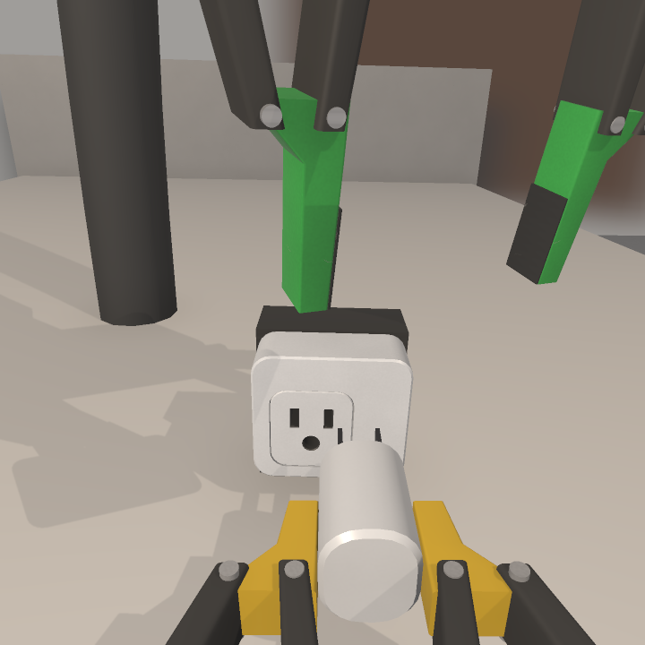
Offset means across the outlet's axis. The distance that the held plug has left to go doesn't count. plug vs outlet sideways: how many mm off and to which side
16.9 mm, right

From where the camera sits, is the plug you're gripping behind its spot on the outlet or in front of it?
In front
